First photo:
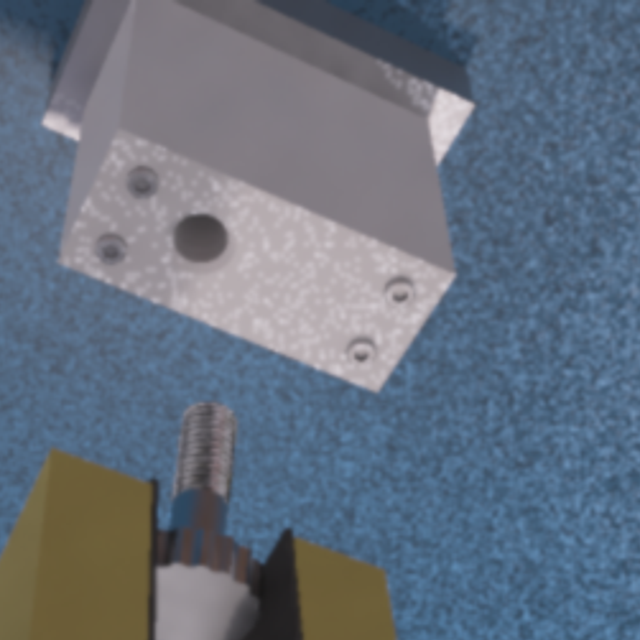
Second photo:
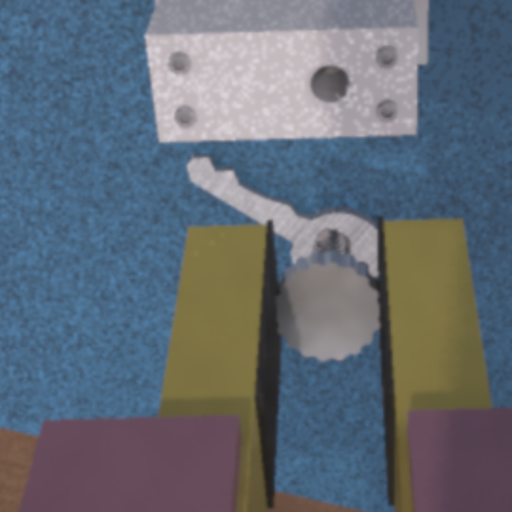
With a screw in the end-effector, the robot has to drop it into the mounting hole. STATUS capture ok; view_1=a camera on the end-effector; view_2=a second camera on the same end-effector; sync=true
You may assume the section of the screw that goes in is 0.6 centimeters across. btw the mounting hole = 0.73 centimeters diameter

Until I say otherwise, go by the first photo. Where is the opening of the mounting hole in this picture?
(200,242)

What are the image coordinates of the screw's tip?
(210,418)

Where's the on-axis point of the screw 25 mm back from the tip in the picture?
(188,608)

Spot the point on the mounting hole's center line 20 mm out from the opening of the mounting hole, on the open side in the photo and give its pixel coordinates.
(196,329)

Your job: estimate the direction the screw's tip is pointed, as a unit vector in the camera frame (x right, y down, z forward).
[0.10, -0.81, 0.57]

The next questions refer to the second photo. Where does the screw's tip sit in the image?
(332,244)

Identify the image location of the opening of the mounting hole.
(330,86)

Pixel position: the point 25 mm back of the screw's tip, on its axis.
(327,312)

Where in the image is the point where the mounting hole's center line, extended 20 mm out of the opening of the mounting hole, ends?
(330,136)

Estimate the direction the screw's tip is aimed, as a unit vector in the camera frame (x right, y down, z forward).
[0.03, -0.41, 0.91]

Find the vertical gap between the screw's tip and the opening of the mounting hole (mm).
45.0 mm

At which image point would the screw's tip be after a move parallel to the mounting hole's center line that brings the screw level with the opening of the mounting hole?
(332,115)

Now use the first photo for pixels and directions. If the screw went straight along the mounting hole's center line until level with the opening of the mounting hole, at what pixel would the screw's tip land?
(217,206)

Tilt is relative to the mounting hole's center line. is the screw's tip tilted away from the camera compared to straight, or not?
no

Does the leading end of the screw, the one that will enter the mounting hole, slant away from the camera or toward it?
toward

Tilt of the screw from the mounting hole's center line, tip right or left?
Right

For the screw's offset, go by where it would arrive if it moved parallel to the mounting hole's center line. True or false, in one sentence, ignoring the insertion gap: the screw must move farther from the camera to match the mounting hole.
True, it must move farther from the camera.
